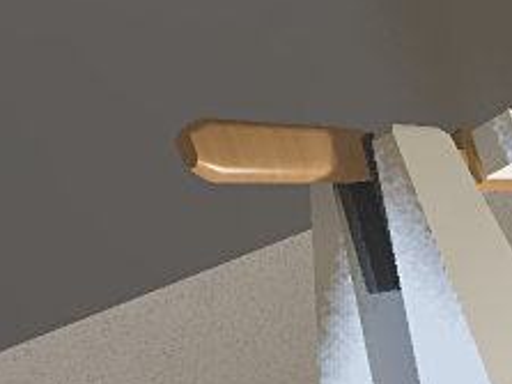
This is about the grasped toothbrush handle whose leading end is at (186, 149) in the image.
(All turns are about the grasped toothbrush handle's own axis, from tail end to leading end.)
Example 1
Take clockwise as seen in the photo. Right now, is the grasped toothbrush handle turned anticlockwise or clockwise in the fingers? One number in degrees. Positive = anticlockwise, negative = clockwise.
5
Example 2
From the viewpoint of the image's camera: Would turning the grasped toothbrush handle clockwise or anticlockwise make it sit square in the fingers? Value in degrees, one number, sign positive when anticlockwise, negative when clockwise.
-5
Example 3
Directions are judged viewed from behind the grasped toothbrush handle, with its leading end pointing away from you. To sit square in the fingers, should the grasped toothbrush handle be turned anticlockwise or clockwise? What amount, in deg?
anticlockwise, 5°
